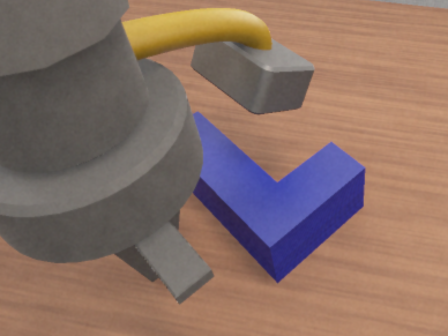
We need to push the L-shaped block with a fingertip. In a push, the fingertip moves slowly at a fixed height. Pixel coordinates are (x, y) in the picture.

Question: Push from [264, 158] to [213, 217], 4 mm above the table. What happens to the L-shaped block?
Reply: It slides, and turns counterclockwise by about 30° (seen from above).
